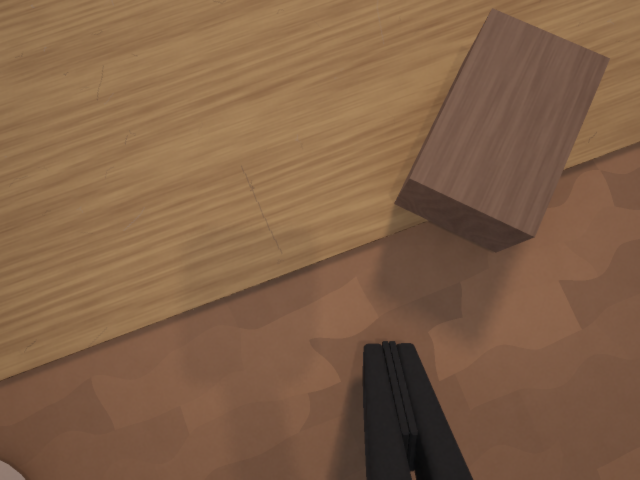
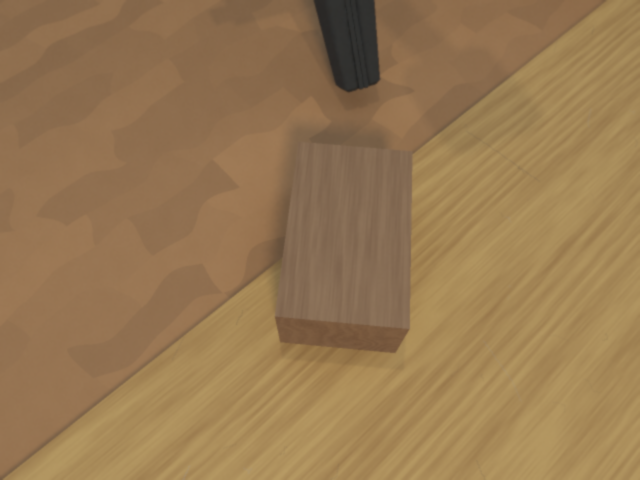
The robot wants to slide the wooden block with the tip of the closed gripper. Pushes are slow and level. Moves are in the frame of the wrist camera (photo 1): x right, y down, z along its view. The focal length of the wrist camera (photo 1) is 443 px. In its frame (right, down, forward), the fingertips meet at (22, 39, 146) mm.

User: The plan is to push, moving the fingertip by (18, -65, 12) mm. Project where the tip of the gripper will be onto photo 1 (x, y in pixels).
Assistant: (433, 165)

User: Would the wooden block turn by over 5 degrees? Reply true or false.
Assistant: true

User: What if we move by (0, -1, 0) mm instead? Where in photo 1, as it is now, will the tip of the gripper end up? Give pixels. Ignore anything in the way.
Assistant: (387, 354)
